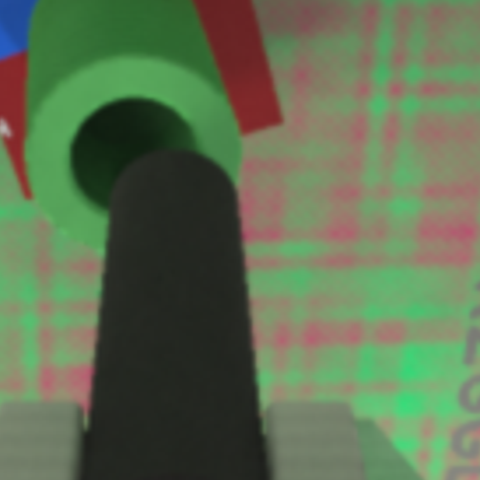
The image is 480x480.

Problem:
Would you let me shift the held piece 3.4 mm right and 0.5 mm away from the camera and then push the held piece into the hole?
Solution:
Not yet. That move goes the wrong way. Tilt the held piece's rear end 5° right, pivoting on its tip. Shift the held piece 3.4 mm left and 0.5 mm away from the camera. Then push it straight in.
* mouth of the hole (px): (134, 159)
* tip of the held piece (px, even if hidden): (174, 205)
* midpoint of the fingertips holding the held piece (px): (174, 439)
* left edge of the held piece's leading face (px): (117, 214)
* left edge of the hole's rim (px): (70, 171)
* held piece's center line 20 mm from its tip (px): (174, 298)
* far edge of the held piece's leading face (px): (183, 256)
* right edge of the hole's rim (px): (198, 147)
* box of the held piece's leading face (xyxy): [116, 151, 232, 256]
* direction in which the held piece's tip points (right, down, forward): [0.00, -0.45, 0.89]
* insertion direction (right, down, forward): [-0.09, -0.45, 0.89]
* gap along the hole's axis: 15.2 mm
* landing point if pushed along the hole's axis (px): (162, 149)
